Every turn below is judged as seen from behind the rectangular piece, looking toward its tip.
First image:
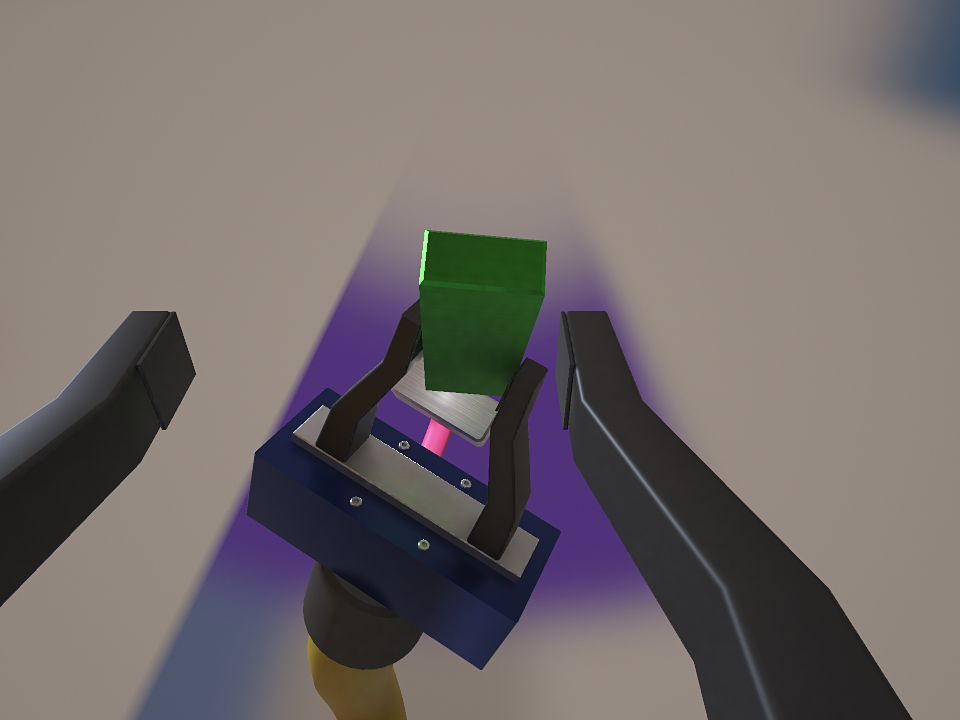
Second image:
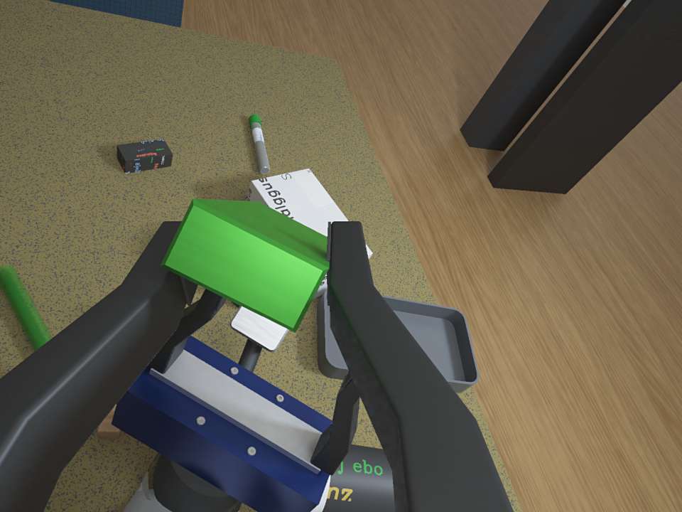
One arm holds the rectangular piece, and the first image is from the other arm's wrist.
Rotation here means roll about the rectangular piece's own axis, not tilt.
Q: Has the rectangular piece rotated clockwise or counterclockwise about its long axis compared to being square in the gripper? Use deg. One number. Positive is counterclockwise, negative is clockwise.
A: -27

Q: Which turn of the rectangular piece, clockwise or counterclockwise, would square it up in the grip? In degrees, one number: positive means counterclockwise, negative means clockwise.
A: +27
